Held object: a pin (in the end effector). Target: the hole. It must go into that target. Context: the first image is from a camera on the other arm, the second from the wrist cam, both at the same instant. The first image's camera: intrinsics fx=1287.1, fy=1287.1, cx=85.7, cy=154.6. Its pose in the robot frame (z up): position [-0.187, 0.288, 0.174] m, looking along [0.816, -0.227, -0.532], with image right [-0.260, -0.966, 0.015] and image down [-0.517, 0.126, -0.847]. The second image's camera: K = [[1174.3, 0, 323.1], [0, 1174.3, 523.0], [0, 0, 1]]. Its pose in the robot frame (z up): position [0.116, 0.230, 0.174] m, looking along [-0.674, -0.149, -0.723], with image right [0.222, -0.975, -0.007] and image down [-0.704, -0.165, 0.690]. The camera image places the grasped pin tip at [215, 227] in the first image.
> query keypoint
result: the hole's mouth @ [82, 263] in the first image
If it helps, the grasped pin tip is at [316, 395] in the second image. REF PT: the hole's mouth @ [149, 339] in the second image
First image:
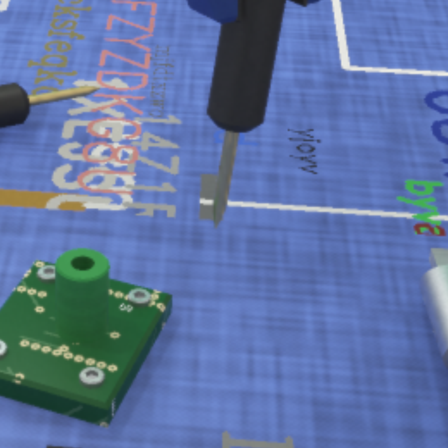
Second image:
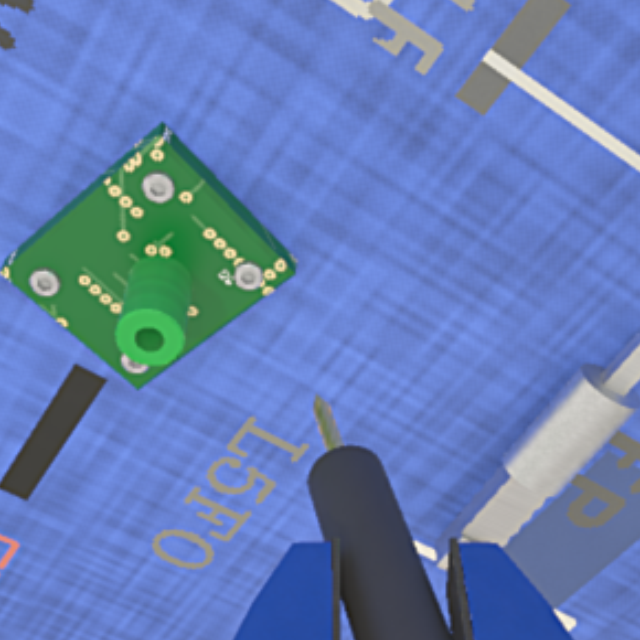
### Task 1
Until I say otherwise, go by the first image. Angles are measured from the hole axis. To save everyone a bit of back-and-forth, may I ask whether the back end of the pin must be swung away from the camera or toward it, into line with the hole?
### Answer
Toward

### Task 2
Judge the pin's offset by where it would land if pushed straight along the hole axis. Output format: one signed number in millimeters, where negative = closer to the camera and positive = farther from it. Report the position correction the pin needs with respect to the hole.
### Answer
-8

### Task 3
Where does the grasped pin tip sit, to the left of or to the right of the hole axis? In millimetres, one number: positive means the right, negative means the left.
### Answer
+26

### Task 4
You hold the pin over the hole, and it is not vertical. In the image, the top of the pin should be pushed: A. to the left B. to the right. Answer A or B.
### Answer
A

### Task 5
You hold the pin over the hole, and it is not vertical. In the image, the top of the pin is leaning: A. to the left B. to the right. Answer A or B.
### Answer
B

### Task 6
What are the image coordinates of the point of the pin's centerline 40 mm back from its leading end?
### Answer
[249, 33]

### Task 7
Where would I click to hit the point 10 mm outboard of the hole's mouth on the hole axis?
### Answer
[83, 221]

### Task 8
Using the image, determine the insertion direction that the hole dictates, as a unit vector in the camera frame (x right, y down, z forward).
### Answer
[-0.01, 0.85, 0.53]

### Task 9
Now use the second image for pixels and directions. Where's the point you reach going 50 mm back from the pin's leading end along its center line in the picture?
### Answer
[388, 598]

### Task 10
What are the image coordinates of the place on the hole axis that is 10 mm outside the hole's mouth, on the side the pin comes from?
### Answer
[141, 378]

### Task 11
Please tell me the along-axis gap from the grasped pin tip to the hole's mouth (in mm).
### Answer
5 mm

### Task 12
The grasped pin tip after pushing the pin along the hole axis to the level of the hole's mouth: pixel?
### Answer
[316, 377]

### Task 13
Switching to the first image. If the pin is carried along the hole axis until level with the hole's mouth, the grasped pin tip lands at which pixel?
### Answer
[214, 246]

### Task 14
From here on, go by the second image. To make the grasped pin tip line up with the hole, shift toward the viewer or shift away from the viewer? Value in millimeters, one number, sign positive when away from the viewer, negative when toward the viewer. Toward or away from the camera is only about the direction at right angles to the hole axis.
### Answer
-3

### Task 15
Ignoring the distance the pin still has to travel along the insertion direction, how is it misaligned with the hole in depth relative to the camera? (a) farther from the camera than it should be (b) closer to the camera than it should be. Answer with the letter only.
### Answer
a
